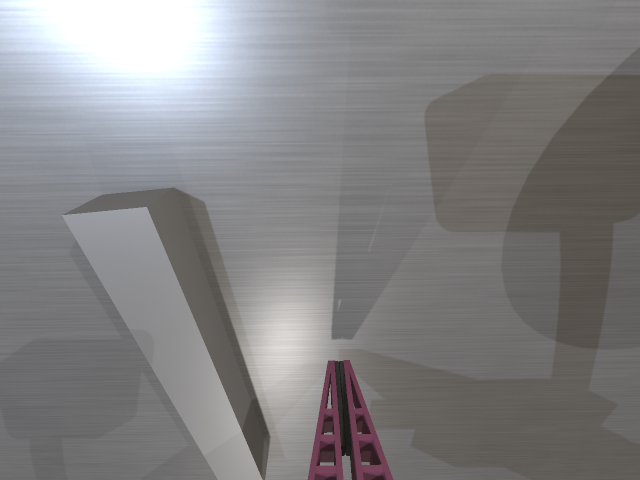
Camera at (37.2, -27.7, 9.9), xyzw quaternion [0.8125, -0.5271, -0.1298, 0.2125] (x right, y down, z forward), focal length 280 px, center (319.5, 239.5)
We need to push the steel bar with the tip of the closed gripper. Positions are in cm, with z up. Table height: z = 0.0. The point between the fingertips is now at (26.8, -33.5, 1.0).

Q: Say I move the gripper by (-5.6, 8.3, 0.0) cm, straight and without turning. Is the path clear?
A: No.

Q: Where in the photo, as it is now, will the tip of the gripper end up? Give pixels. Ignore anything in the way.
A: (144, 389)

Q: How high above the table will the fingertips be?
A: 1.0 cm
